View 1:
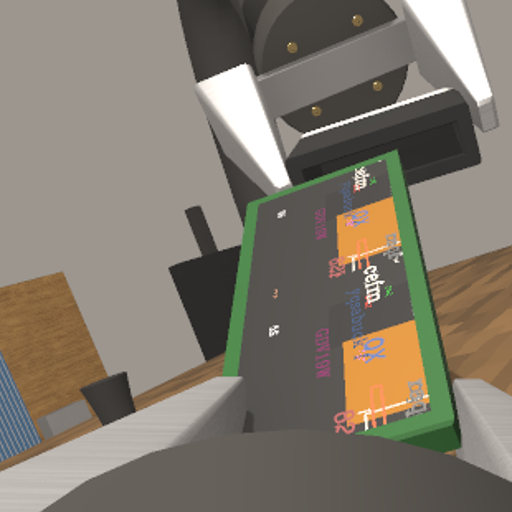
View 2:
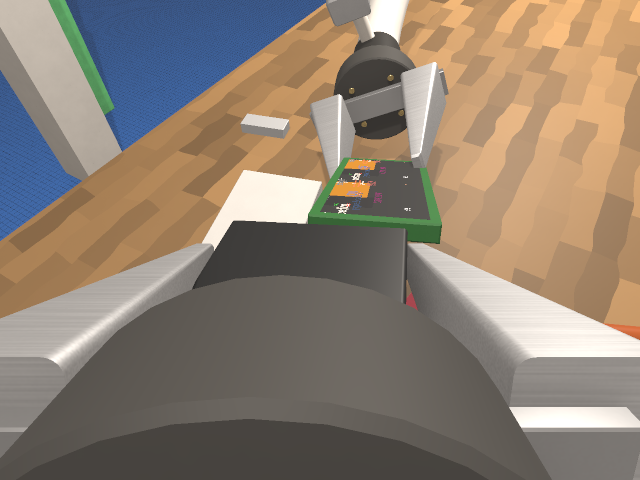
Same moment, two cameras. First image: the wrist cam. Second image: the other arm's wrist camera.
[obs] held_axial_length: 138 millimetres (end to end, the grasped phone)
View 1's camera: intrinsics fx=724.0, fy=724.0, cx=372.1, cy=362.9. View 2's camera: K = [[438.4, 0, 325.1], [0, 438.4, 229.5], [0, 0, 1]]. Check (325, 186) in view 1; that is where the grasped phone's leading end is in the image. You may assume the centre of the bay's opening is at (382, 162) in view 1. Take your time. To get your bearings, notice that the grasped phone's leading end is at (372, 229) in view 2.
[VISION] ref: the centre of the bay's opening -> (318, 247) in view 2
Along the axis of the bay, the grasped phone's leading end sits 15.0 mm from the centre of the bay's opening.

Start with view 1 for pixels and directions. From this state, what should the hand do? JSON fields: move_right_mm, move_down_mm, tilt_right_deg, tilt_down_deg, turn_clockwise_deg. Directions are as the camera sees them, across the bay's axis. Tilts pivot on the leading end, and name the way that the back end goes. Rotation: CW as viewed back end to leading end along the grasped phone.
{"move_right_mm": 20.6, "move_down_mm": -6.1, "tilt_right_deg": -5, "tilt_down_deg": -13, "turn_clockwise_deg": 2}
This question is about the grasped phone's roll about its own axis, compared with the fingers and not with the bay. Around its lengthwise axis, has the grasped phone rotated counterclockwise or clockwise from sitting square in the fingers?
counterclockwise
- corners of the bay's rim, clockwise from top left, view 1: (302, 170), (456, 122), (463, 153), (312, 199)
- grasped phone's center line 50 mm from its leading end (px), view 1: (327, 259)
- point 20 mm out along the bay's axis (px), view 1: (381, 173)
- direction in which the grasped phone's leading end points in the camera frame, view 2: [-0.16, 0.34, -0.93]
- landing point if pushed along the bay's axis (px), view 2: (370, 249)
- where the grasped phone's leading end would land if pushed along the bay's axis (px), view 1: (329, 177)
